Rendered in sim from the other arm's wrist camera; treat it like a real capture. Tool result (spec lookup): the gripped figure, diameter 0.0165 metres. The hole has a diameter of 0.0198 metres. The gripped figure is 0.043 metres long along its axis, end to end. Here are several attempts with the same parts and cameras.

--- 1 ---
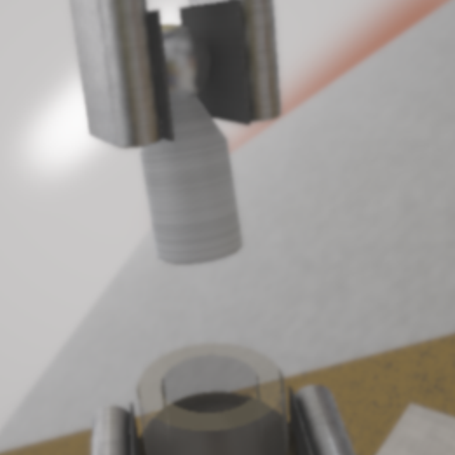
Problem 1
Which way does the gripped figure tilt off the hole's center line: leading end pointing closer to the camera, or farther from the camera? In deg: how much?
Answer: closer, 6.3 degrees
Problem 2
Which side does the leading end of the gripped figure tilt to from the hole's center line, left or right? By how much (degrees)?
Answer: right, 2.7 degrees
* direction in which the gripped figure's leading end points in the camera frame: [0.16, 0.98, 0.10]

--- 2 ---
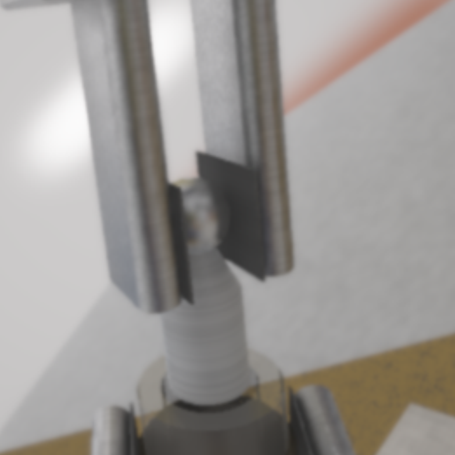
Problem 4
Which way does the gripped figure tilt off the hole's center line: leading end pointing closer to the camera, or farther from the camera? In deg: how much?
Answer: 0.0 degrees
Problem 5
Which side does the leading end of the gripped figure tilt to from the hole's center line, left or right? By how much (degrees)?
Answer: 0.0 degrees
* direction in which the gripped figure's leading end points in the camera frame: [0.12, 0.97, 0.22]

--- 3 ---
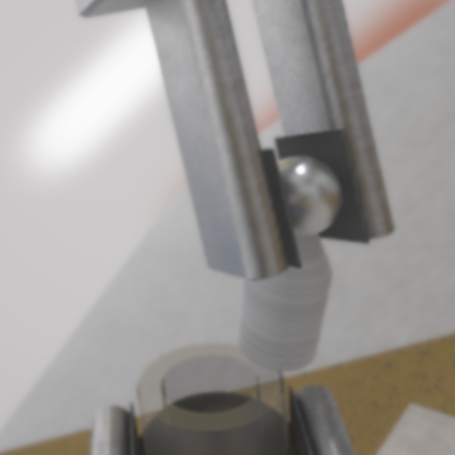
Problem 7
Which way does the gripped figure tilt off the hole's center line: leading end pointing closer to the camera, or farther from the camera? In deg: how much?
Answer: farther, 11.9 degrees
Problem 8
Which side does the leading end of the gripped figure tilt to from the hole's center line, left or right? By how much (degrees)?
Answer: left, 9.8 degrees
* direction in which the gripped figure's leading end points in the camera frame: [-0.02, 0.90, 0.43]
